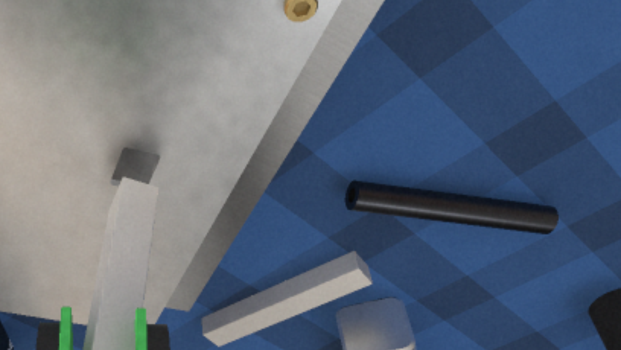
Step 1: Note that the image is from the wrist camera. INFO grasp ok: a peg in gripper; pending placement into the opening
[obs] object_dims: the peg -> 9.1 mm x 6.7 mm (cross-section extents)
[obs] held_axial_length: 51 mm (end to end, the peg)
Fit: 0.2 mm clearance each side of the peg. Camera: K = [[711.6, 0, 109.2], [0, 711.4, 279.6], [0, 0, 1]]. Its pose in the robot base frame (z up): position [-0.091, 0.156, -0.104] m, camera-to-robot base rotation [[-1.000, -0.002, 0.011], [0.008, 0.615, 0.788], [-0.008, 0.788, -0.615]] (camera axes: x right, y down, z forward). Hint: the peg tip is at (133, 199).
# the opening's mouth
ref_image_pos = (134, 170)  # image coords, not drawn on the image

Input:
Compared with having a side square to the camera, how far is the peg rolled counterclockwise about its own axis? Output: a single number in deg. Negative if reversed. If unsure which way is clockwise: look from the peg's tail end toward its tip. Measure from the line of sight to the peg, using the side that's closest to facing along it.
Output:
-11

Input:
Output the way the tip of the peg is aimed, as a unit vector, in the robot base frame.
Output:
[-0.12, 0.02, -0.99]

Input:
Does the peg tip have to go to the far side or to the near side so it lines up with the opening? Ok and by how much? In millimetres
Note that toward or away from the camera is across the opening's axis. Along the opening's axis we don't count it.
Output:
2 mm to the near side

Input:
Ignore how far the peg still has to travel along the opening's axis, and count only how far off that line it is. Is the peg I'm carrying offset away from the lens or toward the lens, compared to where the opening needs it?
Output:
It's offset away from the lens.

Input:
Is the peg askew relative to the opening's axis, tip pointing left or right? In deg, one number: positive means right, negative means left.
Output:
+7

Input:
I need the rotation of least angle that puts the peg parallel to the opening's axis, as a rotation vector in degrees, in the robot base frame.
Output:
[-1, -7, 0]

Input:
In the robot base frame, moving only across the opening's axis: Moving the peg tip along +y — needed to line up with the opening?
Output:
No

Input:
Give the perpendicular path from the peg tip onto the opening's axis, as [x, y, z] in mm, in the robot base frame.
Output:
[-0.3, -2.1, 0.0]

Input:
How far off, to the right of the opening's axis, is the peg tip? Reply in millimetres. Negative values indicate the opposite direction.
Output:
0

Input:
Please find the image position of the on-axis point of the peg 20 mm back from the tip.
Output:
(119, 286)

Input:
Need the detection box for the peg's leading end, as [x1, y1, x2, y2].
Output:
[108, 176, 159, 221]

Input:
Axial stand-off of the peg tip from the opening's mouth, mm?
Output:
5 mm

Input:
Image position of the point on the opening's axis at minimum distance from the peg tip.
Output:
(135, 191)

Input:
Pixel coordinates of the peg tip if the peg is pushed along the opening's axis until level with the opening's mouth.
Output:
(133, 178)
